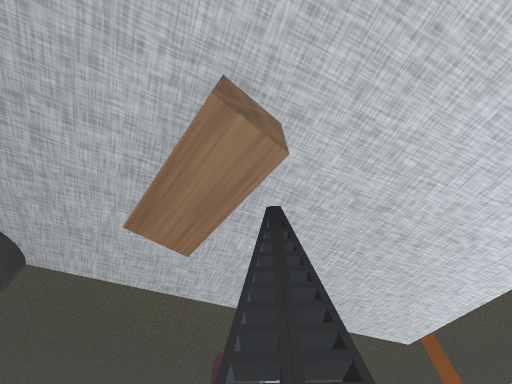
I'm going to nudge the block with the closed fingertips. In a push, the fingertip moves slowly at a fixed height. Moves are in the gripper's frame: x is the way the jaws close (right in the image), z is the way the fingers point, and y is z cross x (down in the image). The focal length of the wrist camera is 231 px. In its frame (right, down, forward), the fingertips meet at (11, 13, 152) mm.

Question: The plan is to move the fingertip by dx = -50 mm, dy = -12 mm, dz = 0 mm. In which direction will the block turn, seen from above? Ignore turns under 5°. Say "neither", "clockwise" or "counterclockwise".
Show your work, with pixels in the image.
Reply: The push goes from (273, 211) to (194, 198).
In the image, it goes mostly left.
The center of mass is at (203, 173). Projected to the push's height, it's at (205, 168).
The push's line passes below the center of mass.
Pushing left, below the center of mass, turns it clockwise.
Answer: clockwise
